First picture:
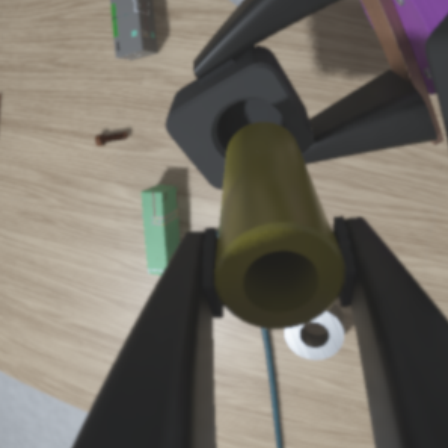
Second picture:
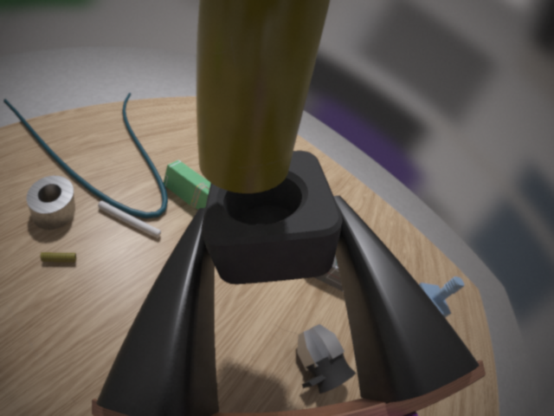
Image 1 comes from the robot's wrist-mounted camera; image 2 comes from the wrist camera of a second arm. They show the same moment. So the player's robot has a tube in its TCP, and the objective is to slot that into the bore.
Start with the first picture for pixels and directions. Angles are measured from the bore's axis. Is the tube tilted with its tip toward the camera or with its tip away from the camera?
It's tilted 13° with its tip away from the camera.

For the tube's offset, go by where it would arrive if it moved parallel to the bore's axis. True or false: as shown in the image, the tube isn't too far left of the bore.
True

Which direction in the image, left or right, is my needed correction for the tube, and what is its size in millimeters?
Left, 4.0 mm

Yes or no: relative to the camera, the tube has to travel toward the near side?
Yes

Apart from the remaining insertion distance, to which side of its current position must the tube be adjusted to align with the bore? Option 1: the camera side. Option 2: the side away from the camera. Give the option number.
1

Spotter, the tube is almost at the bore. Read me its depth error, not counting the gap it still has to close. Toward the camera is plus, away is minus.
-2.6 mm
